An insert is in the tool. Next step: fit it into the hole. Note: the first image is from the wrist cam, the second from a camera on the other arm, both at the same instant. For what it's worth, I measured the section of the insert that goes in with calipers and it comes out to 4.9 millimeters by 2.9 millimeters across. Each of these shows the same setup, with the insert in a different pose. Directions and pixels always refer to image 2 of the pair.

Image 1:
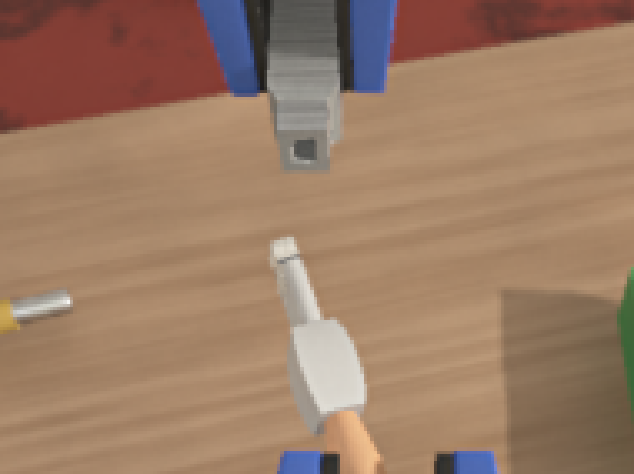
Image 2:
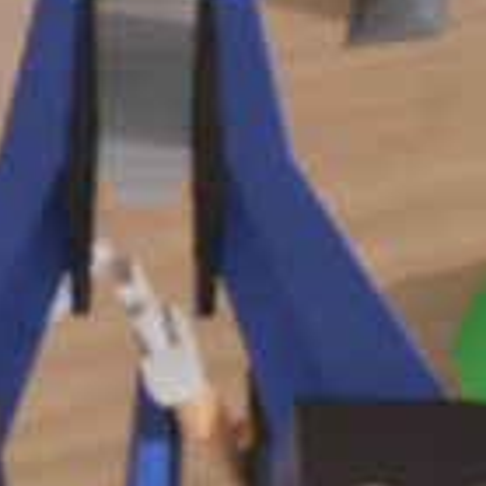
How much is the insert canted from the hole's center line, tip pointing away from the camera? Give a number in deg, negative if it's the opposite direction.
0

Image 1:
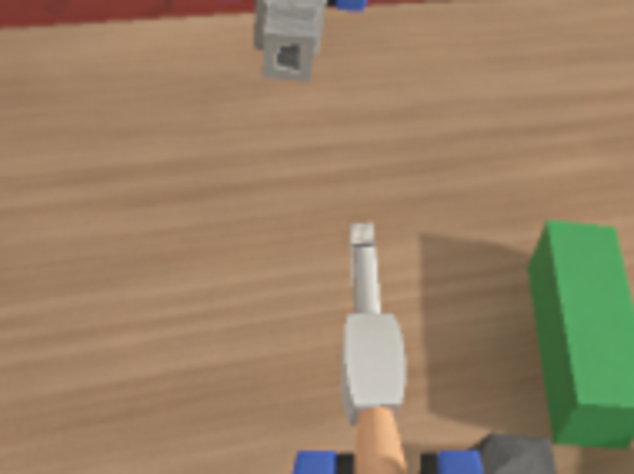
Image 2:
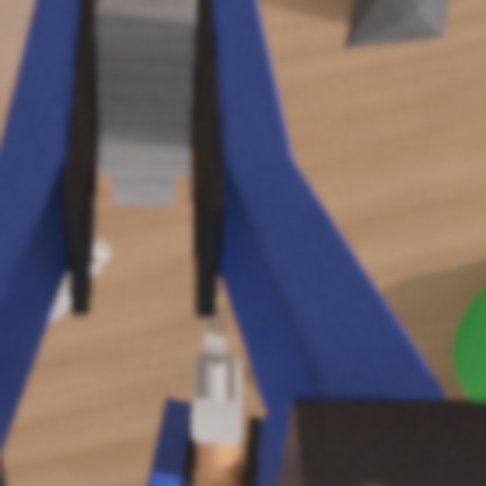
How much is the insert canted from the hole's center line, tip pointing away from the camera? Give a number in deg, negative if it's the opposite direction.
-1

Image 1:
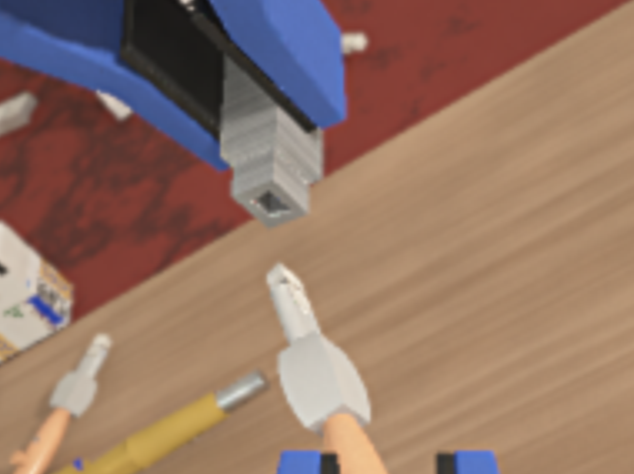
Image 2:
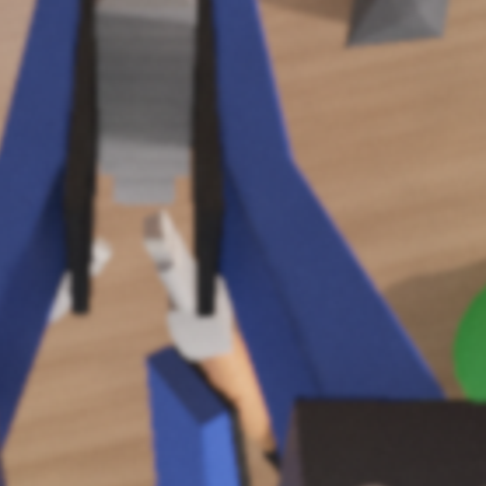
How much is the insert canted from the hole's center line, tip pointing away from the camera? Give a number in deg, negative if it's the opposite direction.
-1

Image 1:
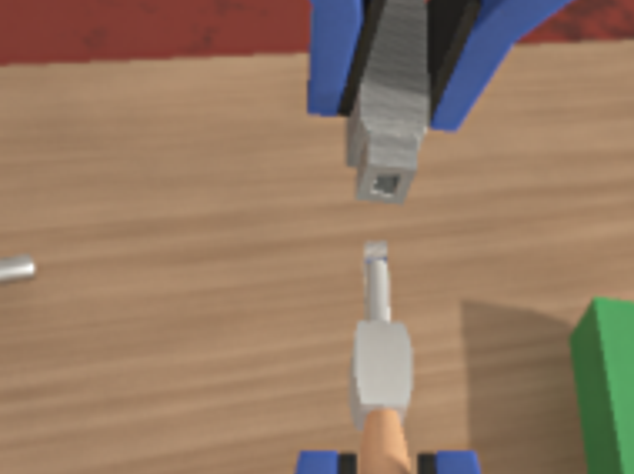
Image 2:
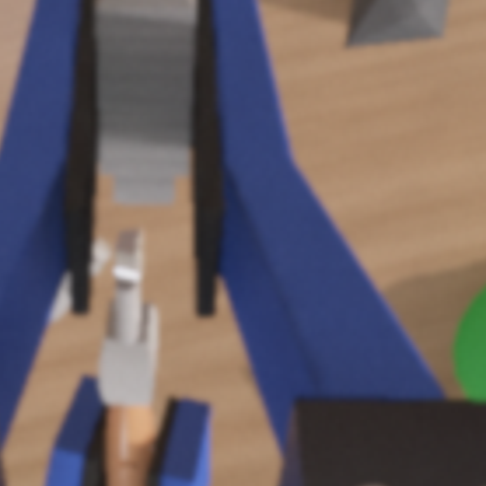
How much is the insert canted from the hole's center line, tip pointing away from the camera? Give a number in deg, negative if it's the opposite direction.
9
